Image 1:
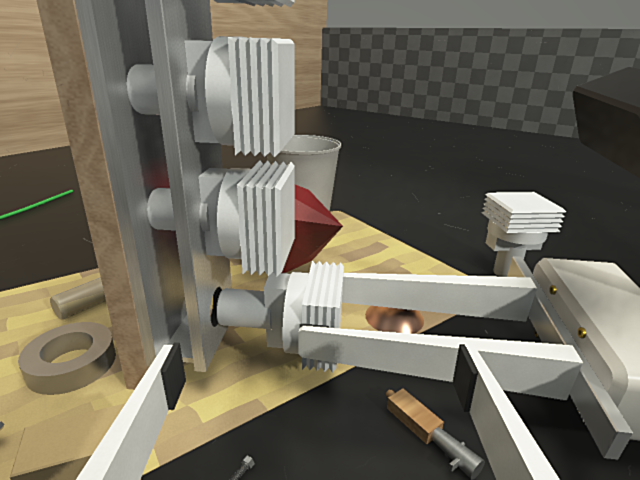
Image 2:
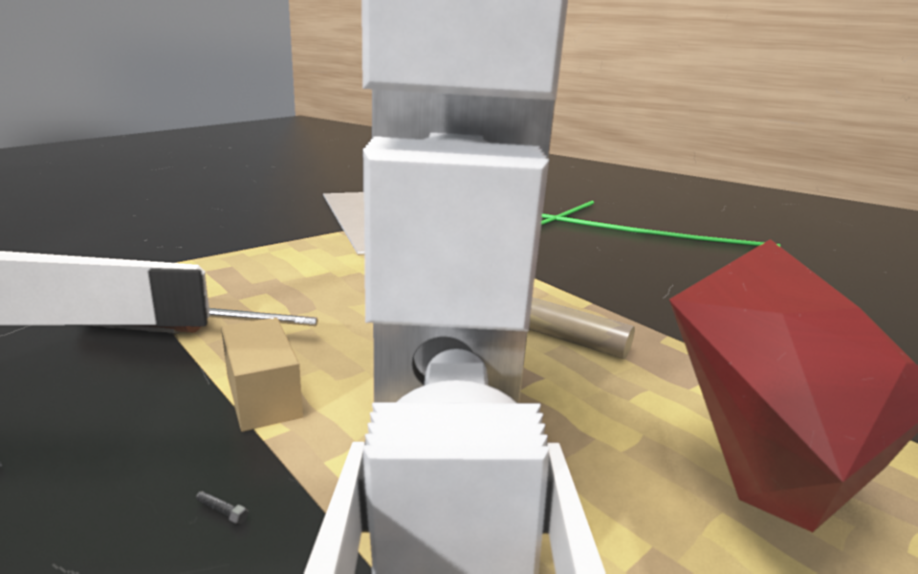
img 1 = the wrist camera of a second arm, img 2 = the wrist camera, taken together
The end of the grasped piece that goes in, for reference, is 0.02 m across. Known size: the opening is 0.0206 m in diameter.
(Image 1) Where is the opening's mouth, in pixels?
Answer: (217, 306)

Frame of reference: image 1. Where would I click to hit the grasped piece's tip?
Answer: (222, 306)

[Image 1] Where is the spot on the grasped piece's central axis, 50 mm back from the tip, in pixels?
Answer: (313, 313)

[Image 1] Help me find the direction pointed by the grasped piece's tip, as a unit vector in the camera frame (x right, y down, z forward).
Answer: [-0.99, -0.07, 0.08]

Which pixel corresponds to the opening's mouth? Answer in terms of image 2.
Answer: (444, 364)

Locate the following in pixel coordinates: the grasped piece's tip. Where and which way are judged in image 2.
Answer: (456, 374)

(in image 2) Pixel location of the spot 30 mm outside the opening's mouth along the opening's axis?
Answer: (441, 420)

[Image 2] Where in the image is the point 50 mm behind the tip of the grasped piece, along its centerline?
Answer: (455, 482)

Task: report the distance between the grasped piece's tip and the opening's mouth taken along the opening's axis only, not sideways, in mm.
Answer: 1.5 mm

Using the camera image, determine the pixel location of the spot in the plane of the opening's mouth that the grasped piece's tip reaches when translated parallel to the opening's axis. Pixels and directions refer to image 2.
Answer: (456, 372)

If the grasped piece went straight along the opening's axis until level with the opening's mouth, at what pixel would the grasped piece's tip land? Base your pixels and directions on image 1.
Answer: (220, 306)

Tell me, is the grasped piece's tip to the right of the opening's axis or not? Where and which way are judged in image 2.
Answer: yes

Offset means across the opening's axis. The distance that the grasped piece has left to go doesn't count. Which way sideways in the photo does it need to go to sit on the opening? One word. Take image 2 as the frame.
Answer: left

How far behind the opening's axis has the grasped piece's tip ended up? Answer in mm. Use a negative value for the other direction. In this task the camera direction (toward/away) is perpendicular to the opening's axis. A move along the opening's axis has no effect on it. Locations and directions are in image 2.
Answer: 2.6

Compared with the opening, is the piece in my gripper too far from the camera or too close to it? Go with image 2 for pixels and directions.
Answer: It's too far from the camera.
